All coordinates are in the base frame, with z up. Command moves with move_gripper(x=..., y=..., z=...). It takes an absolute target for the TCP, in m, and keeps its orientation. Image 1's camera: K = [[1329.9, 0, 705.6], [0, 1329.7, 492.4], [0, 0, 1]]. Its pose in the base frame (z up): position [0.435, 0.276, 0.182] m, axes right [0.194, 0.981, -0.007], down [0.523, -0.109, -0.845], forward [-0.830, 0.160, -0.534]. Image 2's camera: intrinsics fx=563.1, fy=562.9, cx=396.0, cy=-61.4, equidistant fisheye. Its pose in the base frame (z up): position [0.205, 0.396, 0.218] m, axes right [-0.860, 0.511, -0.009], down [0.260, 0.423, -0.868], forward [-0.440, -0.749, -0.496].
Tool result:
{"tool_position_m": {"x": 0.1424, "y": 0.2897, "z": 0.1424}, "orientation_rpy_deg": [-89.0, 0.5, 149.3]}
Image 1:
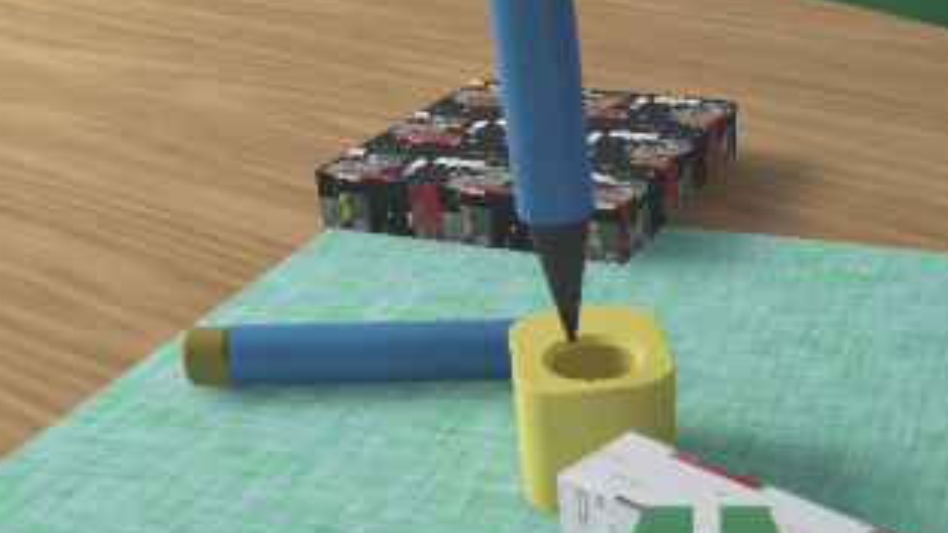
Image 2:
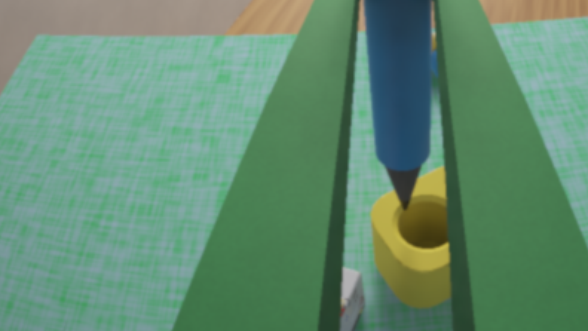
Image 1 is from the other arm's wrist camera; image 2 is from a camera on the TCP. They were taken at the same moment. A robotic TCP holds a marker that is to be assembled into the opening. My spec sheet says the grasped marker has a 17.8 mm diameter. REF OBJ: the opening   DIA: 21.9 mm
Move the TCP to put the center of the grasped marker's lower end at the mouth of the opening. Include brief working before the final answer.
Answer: Now at {"x": 0.1424, "y": 0.2897, "z": 0.1424}
Move by {"x": -0.0062, "y": 0.0055, "z": -0.0074}
x: 0.1424 - 0.0062 = 0.1362
y: 0.2897 + 0.0055 = 0.2952
z: 0.1424 - 0.0074 = 0.1350
=> move_gripper(x=0.1362, y=0.2952, z=0.1350)
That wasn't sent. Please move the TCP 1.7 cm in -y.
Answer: move_gripper(x=0.1424, y=0.2727, z=0.1424)
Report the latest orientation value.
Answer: [-89.0, 0.5, 149.3]
